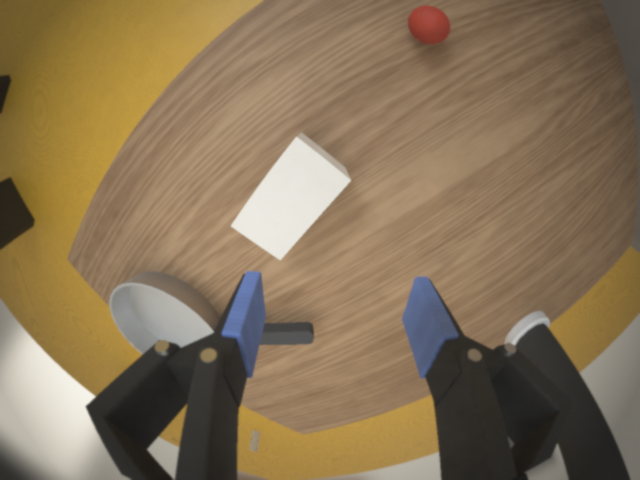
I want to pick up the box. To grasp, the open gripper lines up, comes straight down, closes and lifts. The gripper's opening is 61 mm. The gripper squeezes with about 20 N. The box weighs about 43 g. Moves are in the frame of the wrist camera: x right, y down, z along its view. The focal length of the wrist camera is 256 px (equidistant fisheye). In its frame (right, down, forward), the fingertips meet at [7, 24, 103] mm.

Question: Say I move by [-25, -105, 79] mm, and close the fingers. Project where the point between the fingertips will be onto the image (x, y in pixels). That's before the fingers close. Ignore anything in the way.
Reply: [296, 133]

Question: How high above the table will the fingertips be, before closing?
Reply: 16 mm

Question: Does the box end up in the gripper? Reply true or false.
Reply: false

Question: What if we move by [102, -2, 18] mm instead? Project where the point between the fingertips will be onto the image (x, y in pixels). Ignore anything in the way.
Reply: [506, 277]

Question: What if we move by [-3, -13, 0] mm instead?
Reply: [330, 268]
